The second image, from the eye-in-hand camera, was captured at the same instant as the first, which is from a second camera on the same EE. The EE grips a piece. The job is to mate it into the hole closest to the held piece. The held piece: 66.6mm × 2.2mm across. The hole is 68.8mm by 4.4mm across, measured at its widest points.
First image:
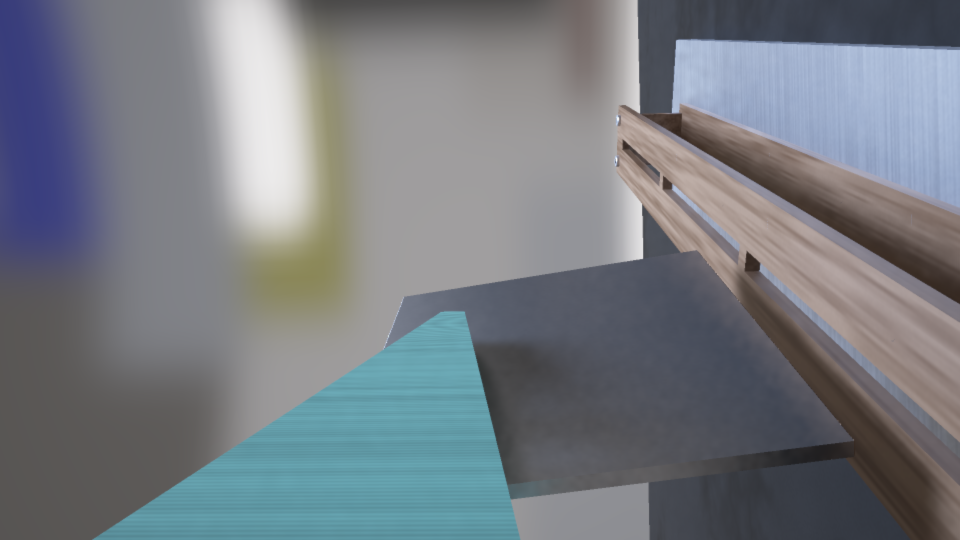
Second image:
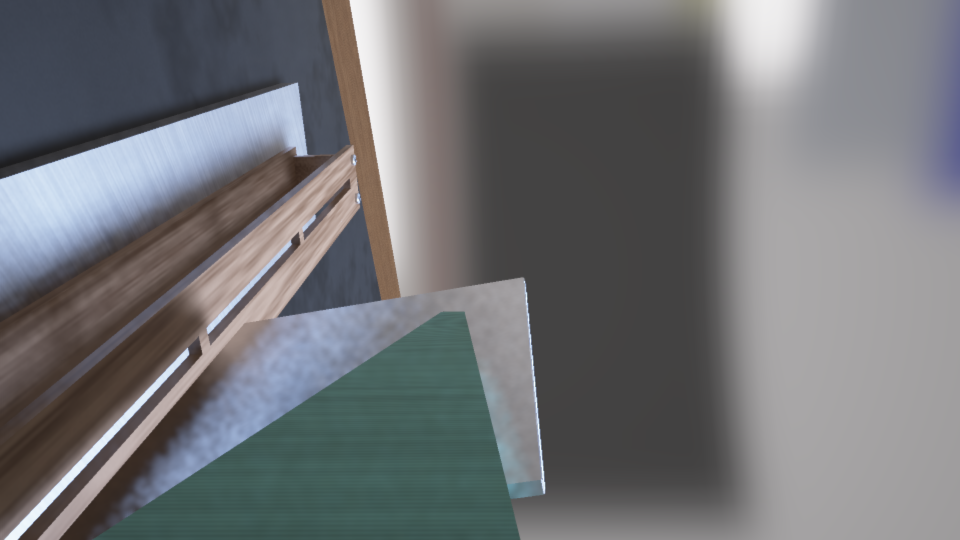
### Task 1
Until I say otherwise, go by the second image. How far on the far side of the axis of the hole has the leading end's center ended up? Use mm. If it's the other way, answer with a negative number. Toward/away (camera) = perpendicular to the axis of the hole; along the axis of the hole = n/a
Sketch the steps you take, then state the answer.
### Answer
The second image: leading end at (176, 409), hole at (110, 442)
The first image: leading end at (753, 323), hole at (825, 336)
Let g be the gap along the axis, d the offset away from the second image's camera, and s the offset downward in the second image
s ≈ -5.4 mm
In the second image it looks 9.4 mm out along the axis: 0.85 g + 0.52 d + 0.01 s = 9.4
In the first image it looks -2.3 mm across the axis (down is positive): -0.87 d - 0.5 s = -2.3
Solving: g = 7.6 mm, d = 5.7 mm
Answer: 5.7

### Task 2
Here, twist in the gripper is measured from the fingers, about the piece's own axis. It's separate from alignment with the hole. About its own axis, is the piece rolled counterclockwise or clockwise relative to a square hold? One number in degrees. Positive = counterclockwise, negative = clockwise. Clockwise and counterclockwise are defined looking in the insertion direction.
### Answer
0

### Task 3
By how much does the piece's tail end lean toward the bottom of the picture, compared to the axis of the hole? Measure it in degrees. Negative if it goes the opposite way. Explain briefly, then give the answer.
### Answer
Leading end at (176, 409)
50 mm back along its center line: (456, 366)
If it were straight, that would be at (462, 406)
The difference has a component of 38.4 px toward the top of the picture
At about 6.0 px/mm, that's 38.4 / 6.0 = 6.4 mm
Its tail end leans asin(6.4 / 50) = 7° that way, so its leading end points toward the bottom of the picture
Answer: -7

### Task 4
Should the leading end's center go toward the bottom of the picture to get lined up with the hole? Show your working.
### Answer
Leading end at (176, 409), hole at (110, 442)
Gap along the axis ≈ 7.5 mm
Pushed straight in, it lands at (134, 410)
Its miss has a component of 32.6 px toward the top of the picture
Scale that way ≈ 6.09 px/mm
Offset = 32.6 / 6.09 = 5.4 mm
Answer: Yes

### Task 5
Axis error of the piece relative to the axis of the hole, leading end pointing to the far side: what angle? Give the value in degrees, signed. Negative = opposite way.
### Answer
4

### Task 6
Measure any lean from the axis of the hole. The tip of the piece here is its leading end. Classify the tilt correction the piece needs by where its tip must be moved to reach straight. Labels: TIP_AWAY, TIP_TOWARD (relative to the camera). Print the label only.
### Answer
TIP_TOWARD

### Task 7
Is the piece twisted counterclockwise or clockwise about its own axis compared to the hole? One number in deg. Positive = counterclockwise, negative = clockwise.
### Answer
-1
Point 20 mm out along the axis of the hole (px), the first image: (687, 338)
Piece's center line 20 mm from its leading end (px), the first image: (627, 341)
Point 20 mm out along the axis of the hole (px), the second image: (230, 441)
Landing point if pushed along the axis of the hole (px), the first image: (801, 322)

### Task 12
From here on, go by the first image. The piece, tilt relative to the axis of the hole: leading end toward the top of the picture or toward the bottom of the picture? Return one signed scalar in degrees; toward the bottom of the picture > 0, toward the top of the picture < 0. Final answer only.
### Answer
-8

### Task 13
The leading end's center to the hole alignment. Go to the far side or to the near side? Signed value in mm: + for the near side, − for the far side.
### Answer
7.6
